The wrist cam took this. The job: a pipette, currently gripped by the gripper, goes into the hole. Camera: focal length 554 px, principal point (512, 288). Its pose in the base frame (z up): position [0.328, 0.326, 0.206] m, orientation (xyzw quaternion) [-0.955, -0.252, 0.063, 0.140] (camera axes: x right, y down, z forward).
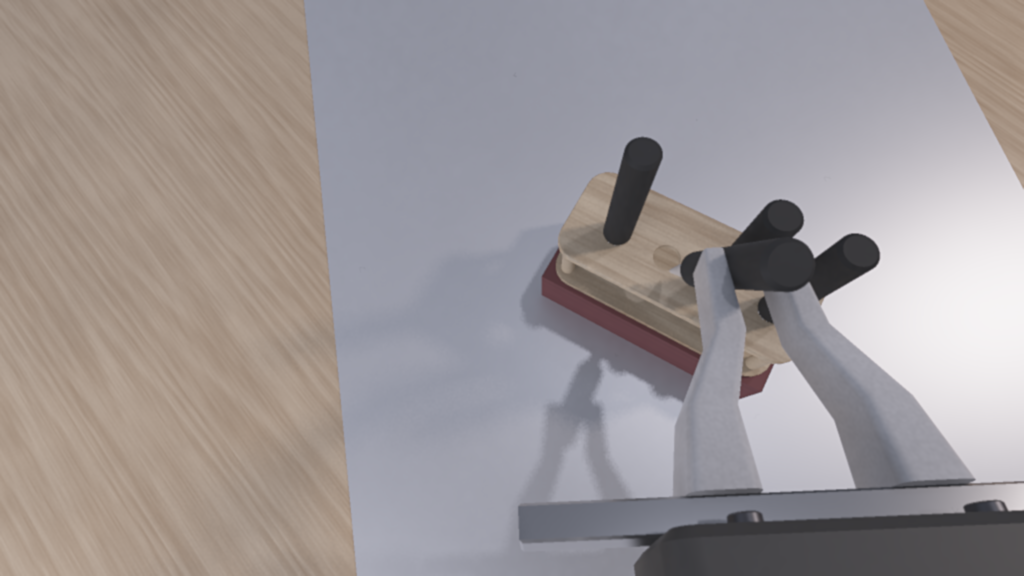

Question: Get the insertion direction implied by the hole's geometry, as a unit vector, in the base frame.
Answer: [0.00, 0.00, -1.00]
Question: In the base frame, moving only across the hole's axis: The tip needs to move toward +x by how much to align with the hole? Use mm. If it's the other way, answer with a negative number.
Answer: -3
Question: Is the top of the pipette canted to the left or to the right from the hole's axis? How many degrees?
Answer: 2 degrees right
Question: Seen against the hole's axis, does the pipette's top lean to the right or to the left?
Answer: Right
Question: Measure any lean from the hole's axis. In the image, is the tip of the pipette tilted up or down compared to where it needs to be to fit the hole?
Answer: up
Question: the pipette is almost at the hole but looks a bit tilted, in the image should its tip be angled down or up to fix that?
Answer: its tip should be angled down.
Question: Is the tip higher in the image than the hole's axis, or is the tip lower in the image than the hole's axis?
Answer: Lower
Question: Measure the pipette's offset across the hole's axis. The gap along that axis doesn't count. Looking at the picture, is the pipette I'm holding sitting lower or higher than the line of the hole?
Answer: lower
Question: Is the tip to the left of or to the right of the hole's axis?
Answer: Left
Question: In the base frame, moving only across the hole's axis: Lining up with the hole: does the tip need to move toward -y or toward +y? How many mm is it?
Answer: 7 mm +y
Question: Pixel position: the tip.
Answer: (671, 270)
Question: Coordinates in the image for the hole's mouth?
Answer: (666, 257)
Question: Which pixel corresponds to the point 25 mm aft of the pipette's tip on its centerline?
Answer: (696, 269)
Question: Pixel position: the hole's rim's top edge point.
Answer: (665, 244)
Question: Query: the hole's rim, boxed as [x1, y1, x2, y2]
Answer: [652, 244, 680, 270]
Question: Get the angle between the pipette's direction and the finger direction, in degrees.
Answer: 56
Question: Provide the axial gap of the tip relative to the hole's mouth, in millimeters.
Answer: 8
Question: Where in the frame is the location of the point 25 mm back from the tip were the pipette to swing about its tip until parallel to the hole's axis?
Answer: (692, 240)
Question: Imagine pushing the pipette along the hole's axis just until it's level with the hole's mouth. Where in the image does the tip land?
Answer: (666, 279)
